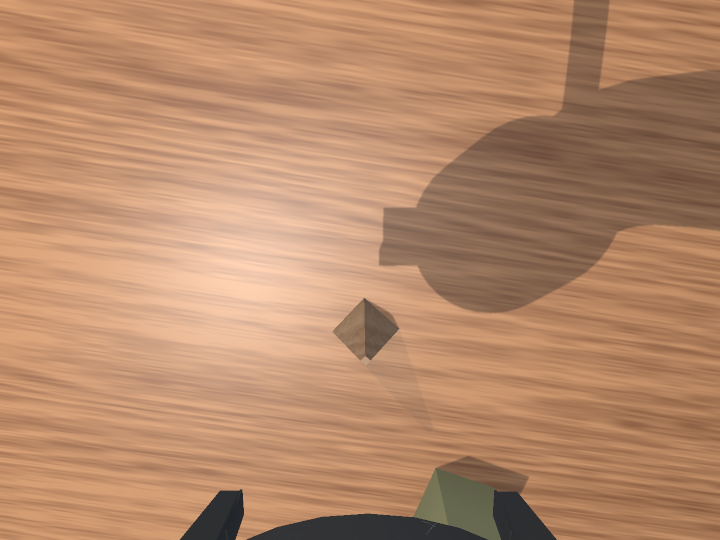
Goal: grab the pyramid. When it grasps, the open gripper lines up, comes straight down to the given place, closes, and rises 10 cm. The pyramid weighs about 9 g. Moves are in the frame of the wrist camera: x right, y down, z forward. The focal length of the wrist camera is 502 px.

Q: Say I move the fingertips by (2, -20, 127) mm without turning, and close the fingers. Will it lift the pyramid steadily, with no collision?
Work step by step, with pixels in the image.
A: Open fingertips: (301, 354) and (433, 354)
Their height above the table: 38 mm
Way in: clear.
The fingers overlap it by 9 mm from their tips.
Width at the pads: 11 mm
Once gripped, the pads press on it about 20° from head-on.
Weight: about 9 g
Center of mass: (365, 337), 0 mm horizontally from the middle of where it's gripped
The pads can hold that.
Answer: Yes

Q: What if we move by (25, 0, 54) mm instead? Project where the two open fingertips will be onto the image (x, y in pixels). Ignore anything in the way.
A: (339, 438) and (520, 438)

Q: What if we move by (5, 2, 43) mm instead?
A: (283, 454) and (475, 454)

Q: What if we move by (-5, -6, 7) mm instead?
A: (232, 470) and (470, 471)
